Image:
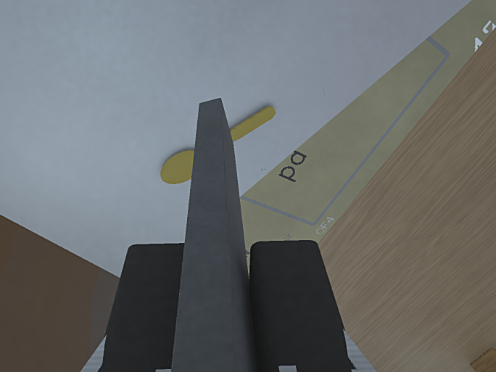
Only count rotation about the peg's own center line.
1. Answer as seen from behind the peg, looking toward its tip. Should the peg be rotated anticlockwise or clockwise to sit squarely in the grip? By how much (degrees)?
14 degrees clockwise
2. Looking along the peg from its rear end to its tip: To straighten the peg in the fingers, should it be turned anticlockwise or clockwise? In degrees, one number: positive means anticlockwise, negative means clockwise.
-14
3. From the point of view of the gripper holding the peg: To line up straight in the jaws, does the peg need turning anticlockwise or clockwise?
Clockwise
